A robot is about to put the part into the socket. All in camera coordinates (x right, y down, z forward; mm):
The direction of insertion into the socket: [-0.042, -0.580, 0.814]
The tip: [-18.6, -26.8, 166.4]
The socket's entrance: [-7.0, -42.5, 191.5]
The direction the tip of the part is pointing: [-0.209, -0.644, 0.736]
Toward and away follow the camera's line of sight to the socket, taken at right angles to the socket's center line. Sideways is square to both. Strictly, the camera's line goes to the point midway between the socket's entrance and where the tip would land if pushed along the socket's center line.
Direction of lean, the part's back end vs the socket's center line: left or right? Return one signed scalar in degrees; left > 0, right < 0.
-10
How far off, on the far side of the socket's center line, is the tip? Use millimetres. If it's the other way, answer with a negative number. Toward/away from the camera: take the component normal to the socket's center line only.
-1
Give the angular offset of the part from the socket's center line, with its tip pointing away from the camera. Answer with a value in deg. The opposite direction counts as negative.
-5
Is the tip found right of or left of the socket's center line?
Left
